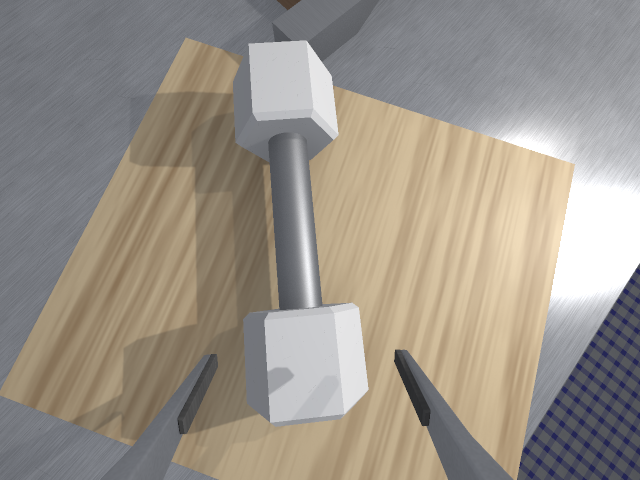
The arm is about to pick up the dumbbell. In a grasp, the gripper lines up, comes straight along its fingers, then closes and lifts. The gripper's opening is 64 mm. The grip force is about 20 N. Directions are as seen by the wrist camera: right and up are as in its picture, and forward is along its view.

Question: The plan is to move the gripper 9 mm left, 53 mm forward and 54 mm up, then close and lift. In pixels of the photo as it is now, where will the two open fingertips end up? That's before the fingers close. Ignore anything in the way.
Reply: (235, 219) and (353, 218)

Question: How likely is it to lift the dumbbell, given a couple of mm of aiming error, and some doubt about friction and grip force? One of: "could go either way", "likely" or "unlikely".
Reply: unlikely
